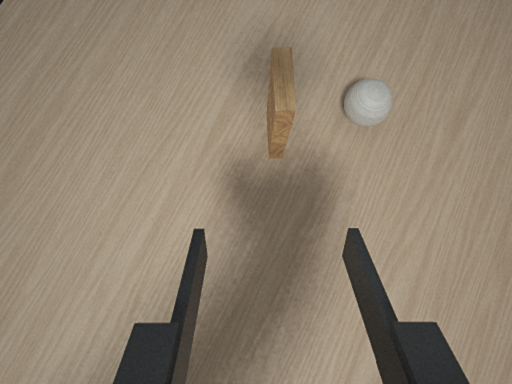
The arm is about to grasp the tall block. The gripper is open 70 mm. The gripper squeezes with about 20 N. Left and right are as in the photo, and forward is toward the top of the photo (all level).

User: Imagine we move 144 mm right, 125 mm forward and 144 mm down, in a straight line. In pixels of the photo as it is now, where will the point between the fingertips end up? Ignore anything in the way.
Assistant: (401, 125)

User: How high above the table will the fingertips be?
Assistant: 42 mm

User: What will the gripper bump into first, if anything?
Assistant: Nothing

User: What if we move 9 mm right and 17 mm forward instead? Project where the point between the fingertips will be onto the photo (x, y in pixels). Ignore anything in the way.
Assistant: (292, 209)

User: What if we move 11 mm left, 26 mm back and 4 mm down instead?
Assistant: (254, 294)
